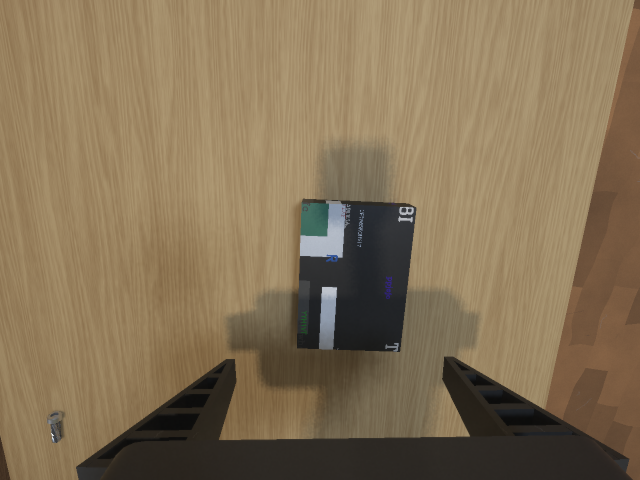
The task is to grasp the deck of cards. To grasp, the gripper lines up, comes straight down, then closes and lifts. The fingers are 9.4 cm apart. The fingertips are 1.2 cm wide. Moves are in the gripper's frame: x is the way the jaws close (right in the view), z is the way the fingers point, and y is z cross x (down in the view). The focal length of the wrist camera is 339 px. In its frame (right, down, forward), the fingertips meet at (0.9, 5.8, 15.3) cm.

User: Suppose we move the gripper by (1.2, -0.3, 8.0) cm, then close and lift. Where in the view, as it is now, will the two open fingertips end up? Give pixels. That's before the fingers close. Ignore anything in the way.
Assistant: (279, 294) and (417, 293)

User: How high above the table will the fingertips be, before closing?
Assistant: 0.8 cm

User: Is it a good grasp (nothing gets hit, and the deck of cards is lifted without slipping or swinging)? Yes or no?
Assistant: Yes

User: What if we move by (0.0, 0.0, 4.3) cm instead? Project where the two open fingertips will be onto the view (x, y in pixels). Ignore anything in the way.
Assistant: (253, 324) and (415, 322)

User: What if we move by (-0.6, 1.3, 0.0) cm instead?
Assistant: (224, 395) and (428, 392)

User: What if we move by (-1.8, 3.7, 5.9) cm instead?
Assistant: (233, 365) and (378, 363)

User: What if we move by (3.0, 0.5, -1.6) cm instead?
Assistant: (301, 404) and (529, 401)
